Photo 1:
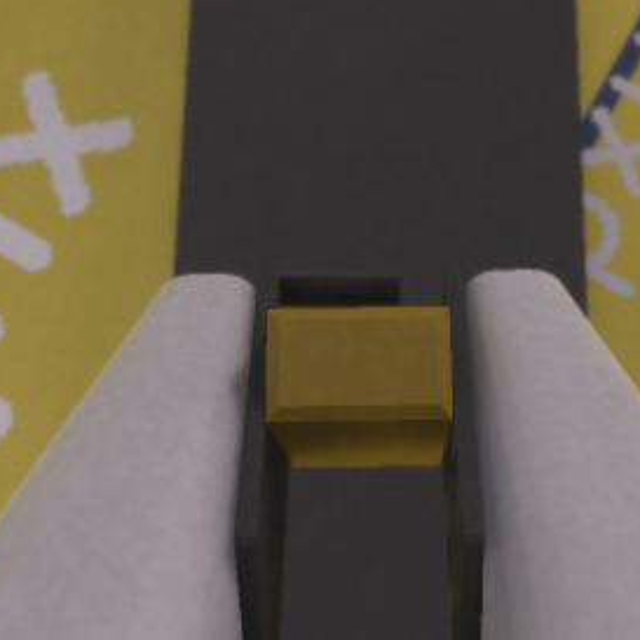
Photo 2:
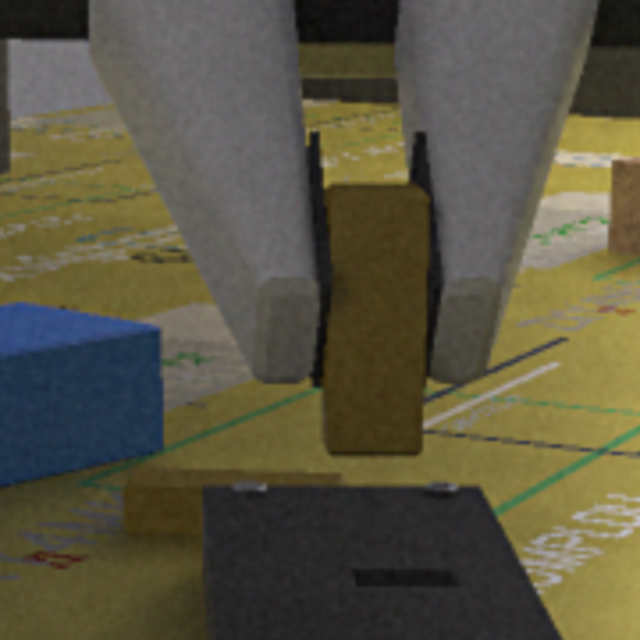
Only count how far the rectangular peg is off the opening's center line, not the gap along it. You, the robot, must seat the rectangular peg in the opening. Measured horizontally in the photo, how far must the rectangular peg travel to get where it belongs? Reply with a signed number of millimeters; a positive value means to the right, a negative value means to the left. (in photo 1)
-2.9 mm
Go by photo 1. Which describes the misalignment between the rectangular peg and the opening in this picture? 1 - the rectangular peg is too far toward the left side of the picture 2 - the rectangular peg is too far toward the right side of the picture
2
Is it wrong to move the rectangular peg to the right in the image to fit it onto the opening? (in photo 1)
Yes
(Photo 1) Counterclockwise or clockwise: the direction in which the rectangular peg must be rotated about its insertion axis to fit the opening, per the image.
clockwise
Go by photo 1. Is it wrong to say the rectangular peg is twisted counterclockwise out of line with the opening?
No
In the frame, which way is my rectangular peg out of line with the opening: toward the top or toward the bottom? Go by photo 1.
bottom
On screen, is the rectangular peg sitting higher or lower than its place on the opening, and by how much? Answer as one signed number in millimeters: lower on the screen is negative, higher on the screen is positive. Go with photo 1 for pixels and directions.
-9.8 mm
